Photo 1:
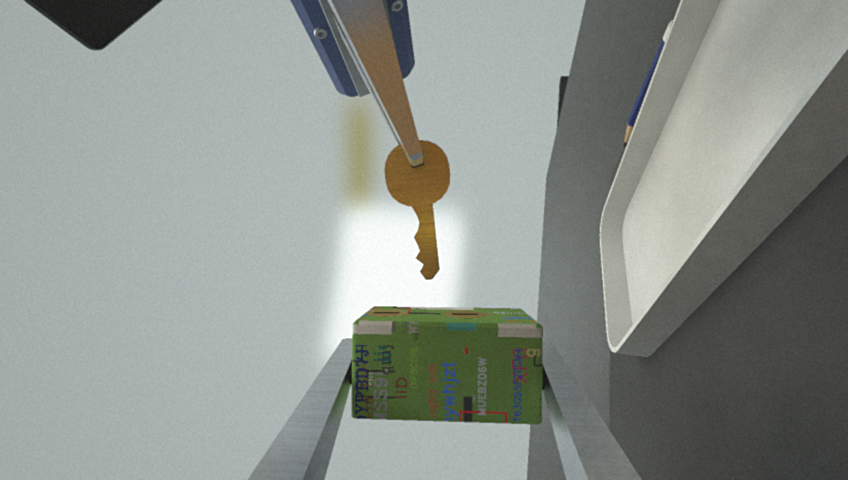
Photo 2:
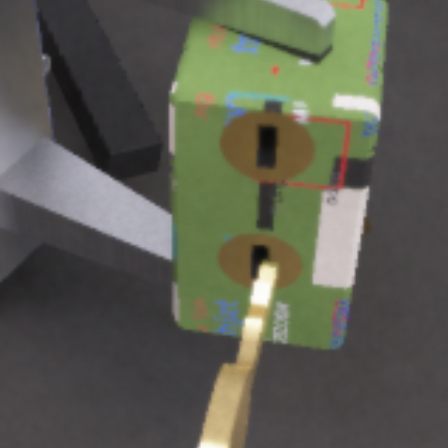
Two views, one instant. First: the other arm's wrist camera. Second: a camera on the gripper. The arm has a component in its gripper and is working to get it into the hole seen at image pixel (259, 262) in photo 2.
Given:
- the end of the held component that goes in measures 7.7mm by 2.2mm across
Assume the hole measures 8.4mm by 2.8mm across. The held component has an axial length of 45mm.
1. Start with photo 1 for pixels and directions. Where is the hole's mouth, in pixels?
(464, 314)
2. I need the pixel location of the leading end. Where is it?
(429, 279)
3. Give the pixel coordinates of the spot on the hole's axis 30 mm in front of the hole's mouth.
(465, 221)
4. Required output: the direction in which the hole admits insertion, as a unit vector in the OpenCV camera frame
[-0.01, 1.00, 0.00]
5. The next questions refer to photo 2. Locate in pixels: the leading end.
(270, 267)
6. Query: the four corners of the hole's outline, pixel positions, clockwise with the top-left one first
(251, 244), (269, 246), (267, 280), (250, 277)
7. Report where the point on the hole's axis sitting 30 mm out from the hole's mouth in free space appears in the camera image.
(232, 420)
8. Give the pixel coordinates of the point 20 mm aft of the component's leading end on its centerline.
(244, 368)
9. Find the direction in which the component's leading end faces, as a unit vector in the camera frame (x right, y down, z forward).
[0.26, -0.61, 0.75]
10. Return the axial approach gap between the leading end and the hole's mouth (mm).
10.9
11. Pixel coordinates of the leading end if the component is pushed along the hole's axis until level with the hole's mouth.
(279, 214)
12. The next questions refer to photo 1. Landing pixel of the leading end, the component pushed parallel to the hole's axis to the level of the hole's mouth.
(429, 312)
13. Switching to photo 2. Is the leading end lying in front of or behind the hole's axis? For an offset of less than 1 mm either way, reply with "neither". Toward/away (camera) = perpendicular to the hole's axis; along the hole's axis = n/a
in front
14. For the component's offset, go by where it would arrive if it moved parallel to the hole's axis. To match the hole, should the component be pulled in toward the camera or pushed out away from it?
Pushed out
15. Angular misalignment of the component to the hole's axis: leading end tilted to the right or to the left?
right
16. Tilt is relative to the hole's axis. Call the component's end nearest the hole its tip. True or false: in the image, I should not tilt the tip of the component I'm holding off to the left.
False
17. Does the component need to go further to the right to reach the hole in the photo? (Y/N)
N
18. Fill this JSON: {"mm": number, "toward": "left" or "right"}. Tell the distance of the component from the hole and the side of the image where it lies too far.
{"mm": 1.8, "toward": "right"}
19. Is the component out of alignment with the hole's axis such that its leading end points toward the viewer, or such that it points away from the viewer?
away
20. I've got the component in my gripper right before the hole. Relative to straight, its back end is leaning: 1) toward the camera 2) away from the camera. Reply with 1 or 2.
1
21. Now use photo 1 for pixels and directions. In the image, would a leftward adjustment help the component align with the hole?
No
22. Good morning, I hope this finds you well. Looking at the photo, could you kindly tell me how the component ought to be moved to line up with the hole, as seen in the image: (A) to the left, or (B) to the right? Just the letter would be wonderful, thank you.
B
